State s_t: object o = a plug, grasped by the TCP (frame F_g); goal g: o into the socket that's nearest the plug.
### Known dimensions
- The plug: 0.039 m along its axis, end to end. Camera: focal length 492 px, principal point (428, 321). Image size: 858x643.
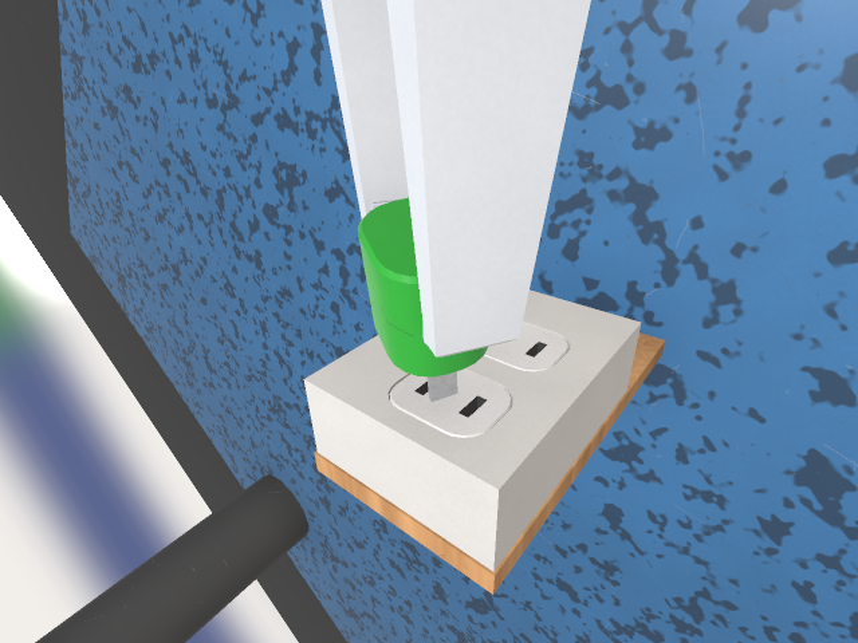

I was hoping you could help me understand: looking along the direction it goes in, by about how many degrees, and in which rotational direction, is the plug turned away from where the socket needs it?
31° clockwise
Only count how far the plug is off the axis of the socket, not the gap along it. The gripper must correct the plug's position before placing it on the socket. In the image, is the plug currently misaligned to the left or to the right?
To the left
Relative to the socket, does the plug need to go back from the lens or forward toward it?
Forward toward the lens, 3 mm.
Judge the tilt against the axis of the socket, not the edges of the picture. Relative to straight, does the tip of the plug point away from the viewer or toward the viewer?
away
